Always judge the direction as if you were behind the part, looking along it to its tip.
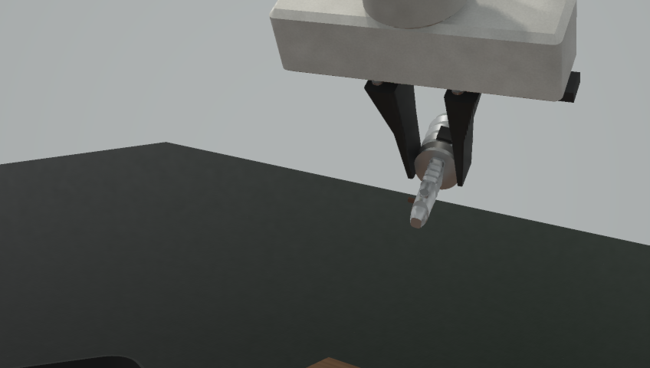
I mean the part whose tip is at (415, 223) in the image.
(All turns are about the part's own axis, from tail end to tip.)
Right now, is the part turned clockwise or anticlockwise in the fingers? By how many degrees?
anticlockwise, 11 degrees
